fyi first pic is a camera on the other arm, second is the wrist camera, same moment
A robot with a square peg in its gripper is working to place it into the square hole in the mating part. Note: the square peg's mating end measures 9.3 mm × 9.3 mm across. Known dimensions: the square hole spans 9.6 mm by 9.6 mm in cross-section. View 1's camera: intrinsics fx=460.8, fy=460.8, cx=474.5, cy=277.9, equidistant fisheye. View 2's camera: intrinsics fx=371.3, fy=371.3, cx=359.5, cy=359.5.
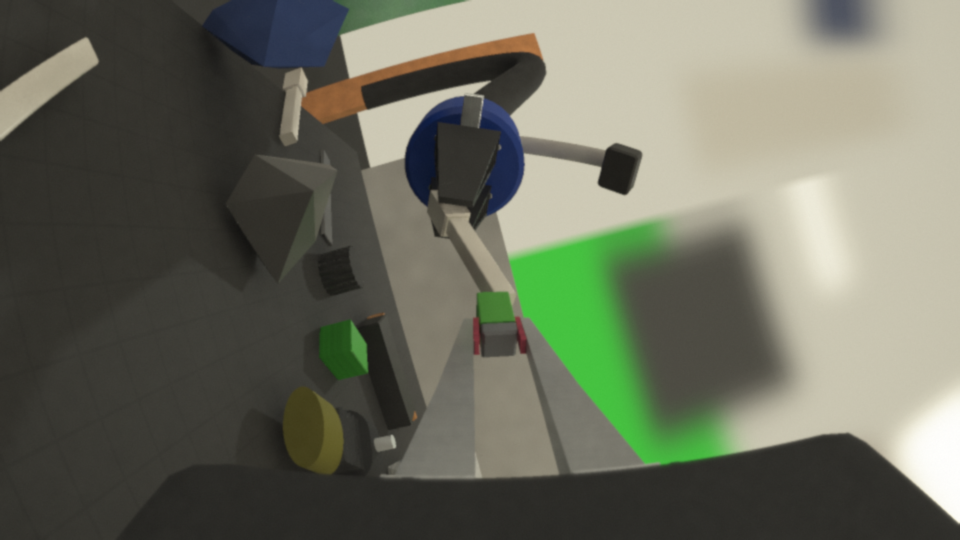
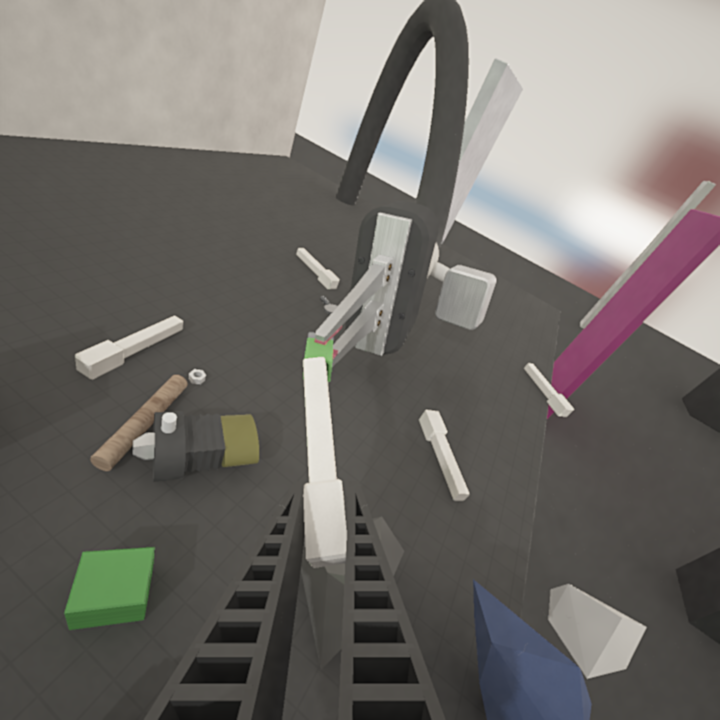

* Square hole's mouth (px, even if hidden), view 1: (492, 304)
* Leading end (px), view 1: (503, 302)
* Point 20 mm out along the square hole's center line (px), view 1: (486, 275)
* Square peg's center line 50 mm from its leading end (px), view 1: (459, 231)
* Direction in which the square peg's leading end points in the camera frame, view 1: [0.38, 0.64, -0.67]
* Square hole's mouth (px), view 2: (317, 370)
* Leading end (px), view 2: (314, 364)
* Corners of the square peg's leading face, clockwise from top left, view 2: (303, 359), (324, 357), (326, 369), (305, 371)
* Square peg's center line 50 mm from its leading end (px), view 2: (322, 474)
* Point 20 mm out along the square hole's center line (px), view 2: (314, 399)
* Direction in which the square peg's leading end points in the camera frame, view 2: [-0.13, -0.80, 0.59]
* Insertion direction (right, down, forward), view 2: [-0.04, -0.57, 0.82]
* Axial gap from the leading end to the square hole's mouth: 2.4 mm
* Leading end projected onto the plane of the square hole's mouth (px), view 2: (315, 361)
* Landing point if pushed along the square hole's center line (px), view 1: (504, 306)
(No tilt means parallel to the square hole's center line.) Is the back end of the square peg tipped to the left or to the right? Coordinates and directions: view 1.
left
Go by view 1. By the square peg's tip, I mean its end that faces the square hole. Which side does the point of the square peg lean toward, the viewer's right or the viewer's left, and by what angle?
The viewer's right, 16°
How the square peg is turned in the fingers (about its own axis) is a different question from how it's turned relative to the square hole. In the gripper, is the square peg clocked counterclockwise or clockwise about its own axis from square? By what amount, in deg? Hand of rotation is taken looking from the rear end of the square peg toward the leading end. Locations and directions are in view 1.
Counterclockwise, 1°
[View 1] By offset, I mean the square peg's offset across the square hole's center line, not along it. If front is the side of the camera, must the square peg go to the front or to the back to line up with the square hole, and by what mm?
To the front, 2.4 mm.
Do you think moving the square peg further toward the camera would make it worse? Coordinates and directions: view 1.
No
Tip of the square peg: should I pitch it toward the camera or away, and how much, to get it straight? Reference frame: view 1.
Toward, 12°
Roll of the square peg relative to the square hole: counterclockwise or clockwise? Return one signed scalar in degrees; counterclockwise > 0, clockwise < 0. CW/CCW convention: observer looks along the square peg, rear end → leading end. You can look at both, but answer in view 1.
10
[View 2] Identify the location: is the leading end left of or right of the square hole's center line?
Left
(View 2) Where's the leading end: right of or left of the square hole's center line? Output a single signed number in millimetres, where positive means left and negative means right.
1.5
